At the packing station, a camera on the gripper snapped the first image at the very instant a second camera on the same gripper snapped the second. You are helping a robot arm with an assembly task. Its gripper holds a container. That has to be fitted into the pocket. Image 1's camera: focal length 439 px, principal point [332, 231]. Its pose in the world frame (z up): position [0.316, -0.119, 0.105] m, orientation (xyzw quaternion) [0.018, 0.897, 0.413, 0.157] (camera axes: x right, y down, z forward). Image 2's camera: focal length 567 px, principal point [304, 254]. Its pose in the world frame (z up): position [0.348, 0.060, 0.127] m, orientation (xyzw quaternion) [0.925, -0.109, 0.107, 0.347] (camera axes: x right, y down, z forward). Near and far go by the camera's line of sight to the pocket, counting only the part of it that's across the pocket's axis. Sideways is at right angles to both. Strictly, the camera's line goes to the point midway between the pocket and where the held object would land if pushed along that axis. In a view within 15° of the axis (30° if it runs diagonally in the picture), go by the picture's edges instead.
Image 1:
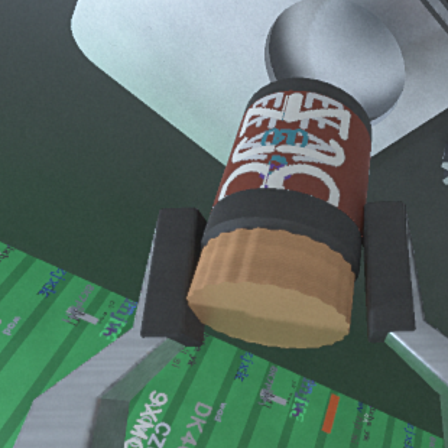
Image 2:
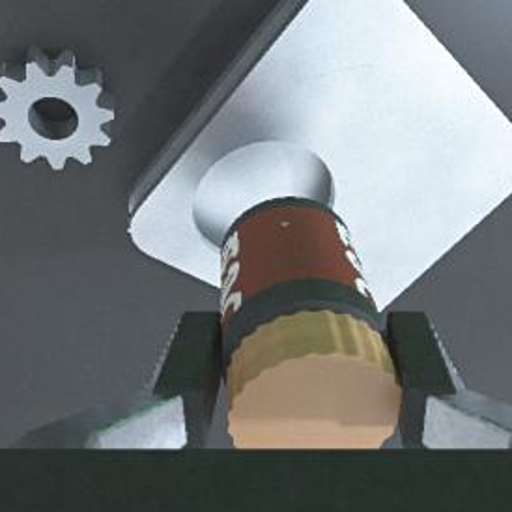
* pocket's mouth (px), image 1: [332, 72]
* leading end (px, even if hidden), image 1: [308, 127]
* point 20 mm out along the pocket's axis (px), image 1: [314, 108]
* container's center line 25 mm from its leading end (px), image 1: [294, 194]
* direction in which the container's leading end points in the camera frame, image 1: [0.12, -0.83, 0.55]
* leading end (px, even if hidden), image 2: [286, 250]
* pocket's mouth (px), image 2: [265, 206]
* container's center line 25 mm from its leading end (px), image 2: [296, 306]
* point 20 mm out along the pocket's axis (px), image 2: [281, 244]
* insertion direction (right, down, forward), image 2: [-0.27, -0.62, 0.74]
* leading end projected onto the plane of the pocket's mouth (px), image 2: [265, 200]
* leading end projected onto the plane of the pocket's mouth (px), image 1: [332, 79]

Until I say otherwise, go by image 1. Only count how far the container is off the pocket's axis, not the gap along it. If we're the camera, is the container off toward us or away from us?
away from us

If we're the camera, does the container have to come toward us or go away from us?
toward us

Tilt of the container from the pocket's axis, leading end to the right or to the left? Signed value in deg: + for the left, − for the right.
10

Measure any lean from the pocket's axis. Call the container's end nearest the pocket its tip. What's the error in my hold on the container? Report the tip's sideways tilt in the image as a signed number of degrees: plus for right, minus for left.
-10°

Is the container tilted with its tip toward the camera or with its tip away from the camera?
It's tilted 2° with its tip toward the camera.

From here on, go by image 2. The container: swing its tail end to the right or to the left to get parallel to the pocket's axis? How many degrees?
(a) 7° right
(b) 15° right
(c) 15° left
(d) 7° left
a

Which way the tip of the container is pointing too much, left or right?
It points too much to the right.

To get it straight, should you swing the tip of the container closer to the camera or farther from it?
closer
